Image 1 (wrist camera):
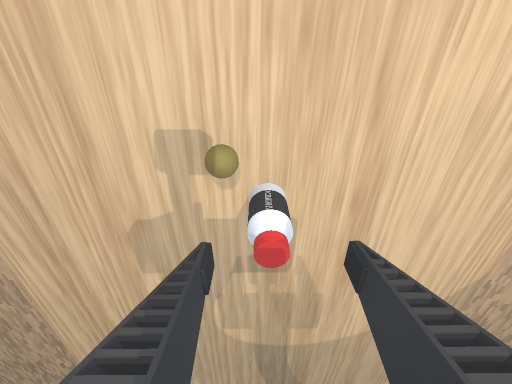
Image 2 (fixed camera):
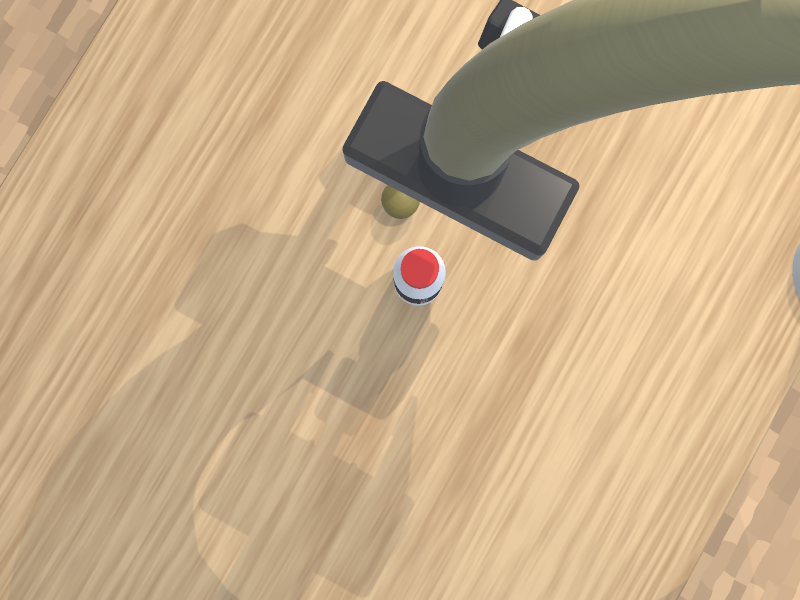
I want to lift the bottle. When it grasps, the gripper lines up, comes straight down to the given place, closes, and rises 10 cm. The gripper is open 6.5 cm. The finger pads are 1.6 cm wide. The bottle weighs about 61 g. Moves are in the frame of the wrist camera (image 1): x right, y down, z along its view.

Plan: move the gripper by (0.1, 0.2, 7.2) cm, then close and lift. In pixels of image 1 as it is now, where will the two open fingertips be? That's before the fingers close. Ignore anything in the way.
(231, 232) and (311, 231)

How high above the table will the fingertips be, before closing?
6.5 cm

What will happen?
It's held firmly, and lifts cleanly.
